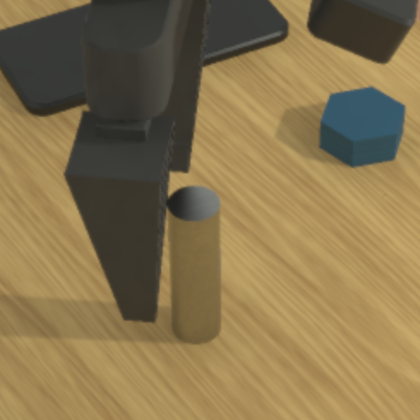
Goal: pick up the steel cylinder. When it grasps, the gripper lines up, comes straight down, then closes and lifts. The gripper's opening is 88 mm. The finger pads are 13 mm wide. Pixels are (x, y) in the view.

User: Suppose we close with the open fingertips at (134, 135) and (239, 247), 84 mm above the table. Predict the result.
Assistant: The fingers miss it, and close on air.
